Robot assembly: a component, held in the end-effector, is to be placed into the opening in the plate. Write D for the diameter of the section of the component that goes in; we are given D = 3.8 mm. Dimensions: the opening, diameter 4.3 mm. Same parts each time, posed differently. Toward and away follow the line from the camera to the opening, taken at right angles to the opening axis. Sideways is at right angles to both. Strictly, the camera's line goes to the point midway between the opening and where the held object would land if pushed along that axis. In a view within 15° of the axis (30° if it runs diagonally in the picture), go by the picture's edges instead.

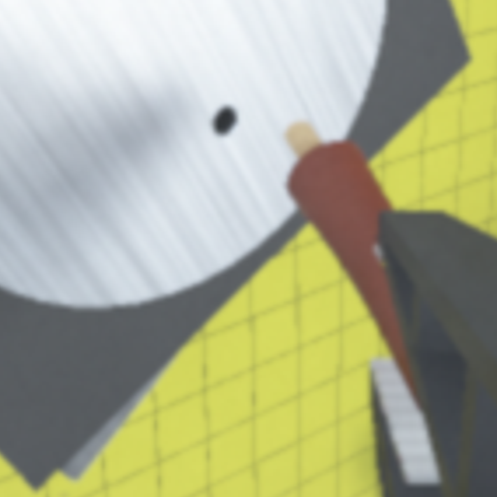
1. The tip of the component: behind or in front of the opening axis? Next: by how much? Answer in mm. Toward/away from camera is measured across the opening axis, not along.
1.5 mm in front
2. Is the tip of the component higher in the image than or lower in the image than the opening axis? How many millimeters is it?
2.5 mm higher
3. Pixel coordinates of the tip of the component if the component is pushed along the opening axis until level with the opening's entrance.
[225, 100]

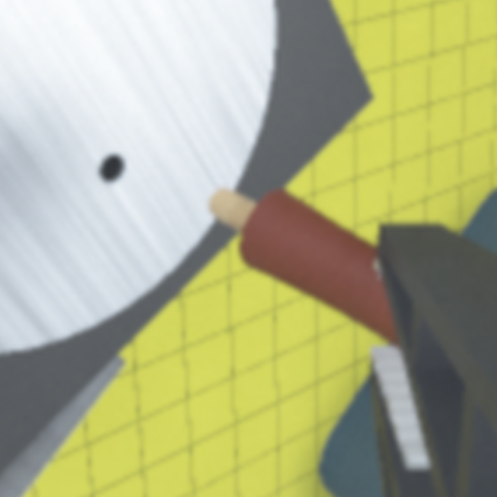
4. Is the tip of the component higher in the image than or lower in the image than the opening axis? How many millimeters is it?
2.8 mm higher
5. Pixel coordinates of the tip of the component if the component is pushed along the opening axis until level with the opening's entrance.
[117, 148]

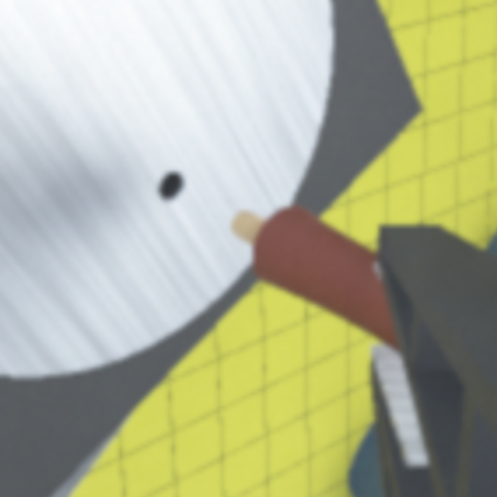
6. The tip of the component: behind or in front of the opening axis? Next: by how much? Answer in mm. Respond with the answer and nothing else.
0.0 mm
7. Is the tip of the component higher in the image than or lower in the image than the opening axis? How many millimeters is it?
0.0 mm
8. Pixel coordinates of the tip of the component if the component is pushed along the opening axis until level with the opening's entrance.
[171, 186]

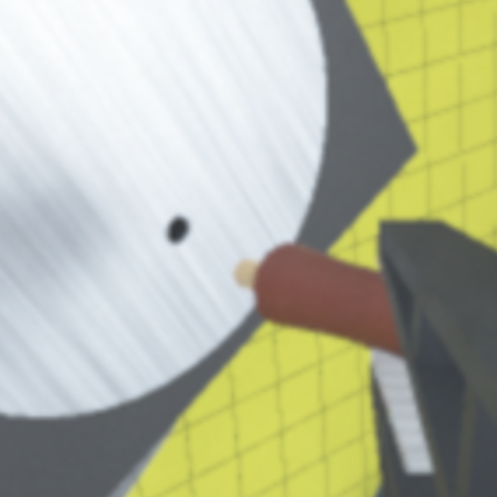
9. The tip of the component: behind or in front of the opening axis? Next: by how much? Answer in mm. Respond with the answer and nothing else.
3.4 mm in front
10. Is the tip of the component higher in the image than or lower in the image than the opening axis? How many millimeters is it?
1.3 mm lower
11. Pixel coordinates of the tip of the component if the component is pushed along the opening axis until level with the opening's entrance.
[157, 230]

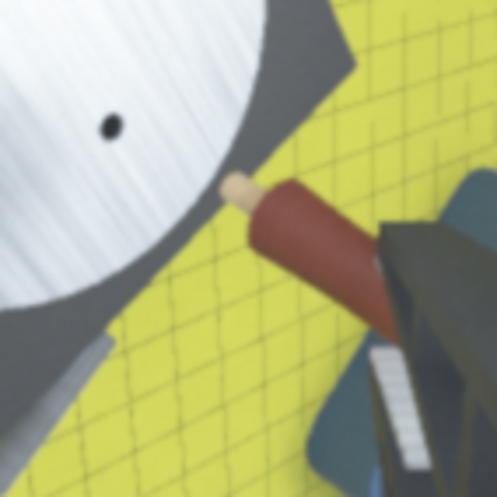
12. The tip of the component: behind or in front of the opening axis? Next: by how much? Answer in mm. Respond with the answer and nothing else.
0.4 mm in front
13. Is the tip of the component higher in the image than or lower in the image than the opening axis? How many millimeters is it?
1.1 mm lower
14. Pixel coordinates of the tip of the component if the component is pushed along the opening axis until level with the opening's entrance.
[107, 133]

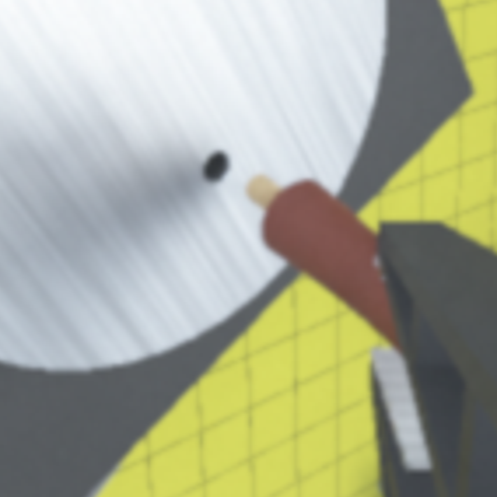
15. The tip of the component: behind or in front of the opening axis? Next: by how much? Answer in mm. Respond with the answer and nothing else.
2.1 mm behind
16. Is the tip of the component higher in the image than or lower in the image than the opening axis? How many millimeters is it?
0.0 mm
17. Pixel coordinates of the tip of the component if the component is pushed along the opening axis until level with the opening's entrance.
[227, 172]

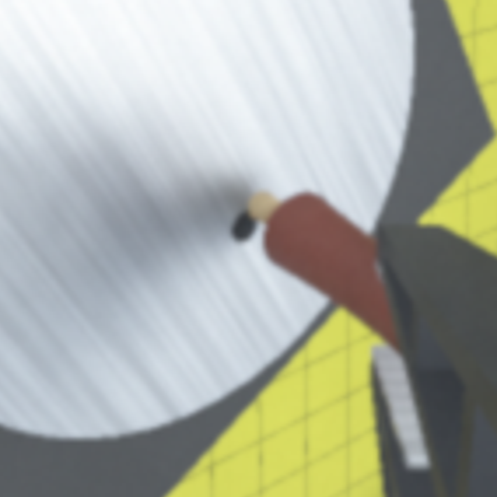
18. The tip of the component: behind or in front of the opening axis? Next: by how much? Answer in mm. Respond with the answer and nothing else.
0.2 mm behind
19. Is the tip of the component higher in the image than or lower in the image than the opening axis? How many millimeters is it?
3.5 mm higher
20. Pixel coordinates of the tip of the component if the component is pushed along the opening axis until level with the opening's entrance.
[258, 202]

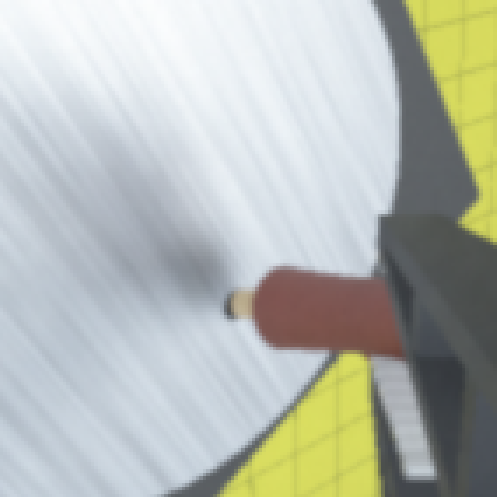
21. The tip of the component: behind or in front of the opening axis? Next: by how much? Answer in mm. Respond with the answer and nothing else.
2.1 mm in front
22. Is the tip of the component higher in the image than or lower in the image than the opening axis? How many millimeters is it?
0.5 mm higher
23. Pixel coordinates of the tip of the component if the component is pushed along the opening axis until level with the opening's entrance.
[230, 295]
